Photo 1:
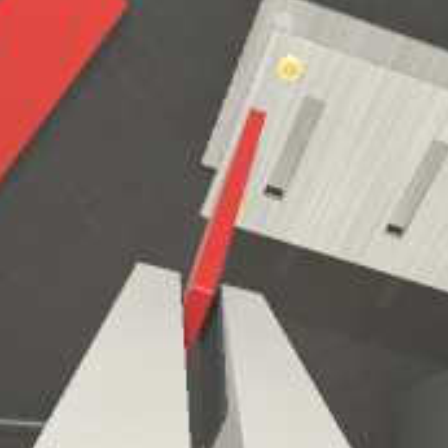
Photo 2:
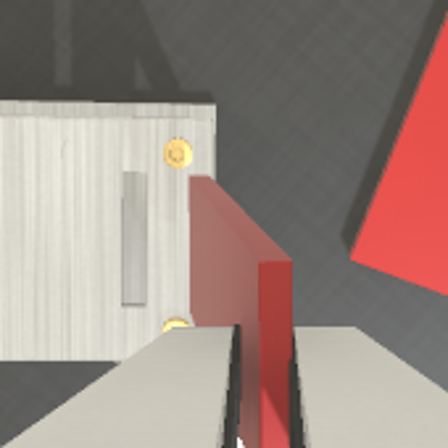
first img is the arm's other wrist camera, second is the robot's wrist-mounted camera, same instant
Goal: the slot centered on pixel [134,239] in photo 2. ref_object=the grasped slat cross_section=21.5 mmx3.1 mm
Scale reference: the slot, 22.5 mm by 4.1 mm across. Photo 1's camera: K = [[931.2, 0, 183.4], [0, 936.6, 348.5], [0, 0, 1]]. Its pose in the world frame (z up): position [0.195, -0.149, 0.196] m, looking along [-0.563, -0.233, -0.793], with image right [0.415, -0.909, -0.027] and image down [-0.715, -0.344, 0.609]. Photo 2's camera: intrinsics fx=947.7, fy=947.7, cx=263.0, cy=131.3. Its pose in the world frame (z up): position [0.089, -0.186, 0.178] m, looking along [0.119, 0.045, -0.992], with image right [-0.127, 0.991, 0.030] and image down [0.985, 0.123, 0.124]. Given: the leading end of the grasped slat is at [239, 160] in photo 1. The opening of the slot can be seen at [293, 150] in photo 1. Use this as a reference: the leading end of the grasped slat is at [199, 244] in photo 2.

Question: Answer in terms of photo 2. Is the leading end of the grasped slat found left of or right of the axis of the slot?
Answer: right
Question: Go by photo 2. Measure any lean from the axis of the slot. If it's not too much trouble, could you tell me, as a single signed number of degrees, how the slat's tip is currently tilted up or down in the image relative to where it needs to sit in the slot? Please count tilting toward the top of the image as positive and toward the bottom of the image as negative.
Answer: -2°
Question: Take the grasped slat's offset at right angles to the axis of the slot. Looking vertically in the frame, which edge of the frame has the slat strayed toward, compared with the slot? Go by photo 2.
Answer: The top edge
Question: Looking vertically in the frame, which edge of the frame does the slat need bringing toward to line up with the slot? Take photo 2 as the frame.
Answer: The bottom edge
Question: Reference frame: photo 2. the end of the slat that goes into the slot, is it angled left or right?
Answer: left
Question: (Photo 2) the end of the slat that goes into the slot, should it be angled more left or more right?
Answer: right
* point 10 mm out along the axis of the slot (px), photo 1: [296, 173]
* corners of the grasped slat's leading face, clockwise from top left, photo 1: [250, 106], [266, 112], [228, 210], [214, 204]
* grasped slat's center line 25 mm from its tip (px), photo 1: [219, 225]
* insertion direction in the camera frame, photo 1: [0.03, -0.61, 0.79]
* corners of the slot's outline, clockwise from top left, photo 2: [121, 171], [147, 172], [146, 306], [121, 306]
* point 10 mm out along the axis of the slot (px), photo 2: [127, 255]
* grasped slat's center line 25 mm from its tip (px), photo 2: [222, 283]
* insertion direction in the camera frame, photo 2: [-0.03, -0.12, 0.99]
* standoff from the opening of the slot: 8.7 mm
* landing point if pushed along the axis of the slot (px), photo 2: [201, 231]
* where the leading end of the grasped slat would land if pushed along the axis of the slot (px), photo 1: [238, 140]
